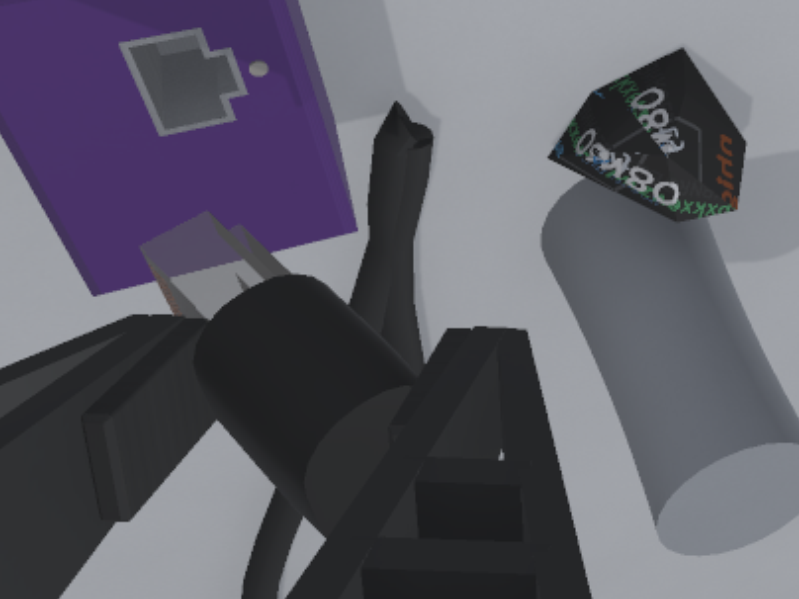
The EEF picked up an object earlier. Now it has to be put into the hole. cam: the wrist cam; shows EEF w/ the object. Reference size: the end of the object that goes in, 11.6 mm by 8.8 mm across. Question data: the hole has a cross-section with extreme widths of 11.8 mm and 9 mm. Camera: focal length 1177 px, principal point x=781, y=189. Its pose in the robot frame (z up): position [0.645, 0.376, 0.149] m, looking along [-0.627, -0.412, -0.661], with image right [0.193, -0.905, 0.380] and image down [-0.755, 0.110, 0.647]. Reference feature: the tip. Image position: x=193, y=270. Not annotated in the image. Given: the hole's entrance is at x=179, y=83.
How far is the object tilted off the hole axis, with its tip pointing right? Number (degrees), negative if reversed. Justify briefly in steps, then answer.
Tip at x=193, y=270
30 mm back along its center line: x=366, y=451
If it were straight, that would be at x=211, y=532
The difference has a component of 160.0 px right
At about 13.46 px/mm, that's 160.0 / 13.46 = 11.9 mm
Its rear end leans asin(11.9 / 30) = 23° that way, so its tip points left
=> -23

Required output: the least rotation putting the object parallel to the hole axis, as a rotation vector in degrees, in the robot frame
[-24, -6, 0]

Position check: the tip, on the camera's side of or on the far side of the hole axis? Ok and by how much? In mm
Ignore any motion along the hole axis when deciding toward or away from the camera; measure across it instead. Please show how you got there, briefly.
Tip at x=193, y=270, hole at x=179, y=83
Gap along the axis ≈ 30.6 mm
Pushed straight in, it lands at x=179, y=83
Its miss has a component of 0.0 px towards the camera
Scale that way ≈ 7.21 px/mm
Offset = 0.0 / 7.21 = 0.0 mm
=> 0.0 mm

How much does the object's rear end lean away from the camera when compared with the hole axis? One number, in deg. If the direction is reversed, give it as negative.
-8

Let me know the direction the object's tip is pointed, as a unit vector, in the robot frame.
[-0.10, 0.40, -0.91]

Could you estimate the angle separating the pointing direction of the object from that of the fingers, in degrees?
51

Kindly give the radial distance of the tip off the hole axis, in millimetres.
0.0
